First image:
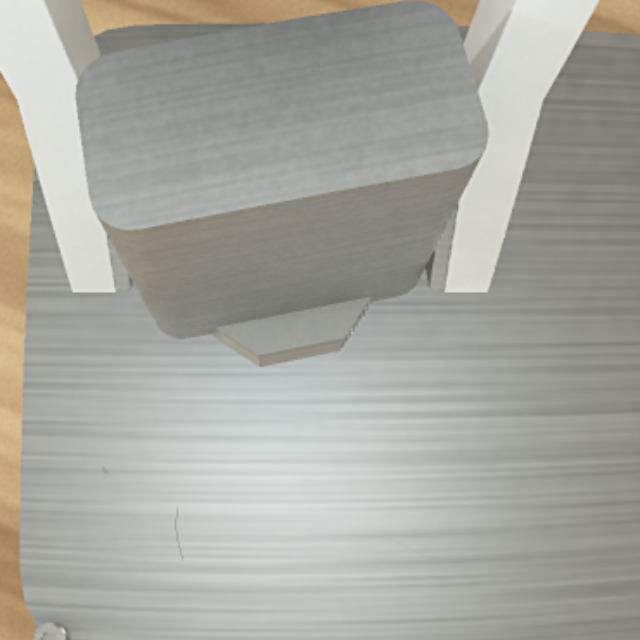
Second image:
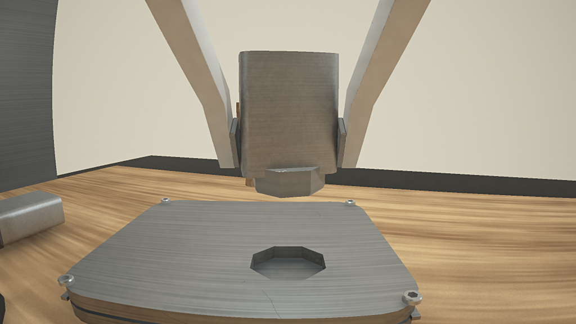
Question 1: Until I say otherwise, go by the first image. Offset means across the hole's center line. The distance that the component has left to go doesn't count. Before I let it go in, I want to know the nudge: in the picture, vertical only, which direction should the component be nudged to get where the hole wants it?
Up
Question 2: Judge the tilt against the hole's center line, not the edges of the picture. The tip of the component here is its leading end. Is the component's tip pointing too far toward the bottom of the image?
Yes
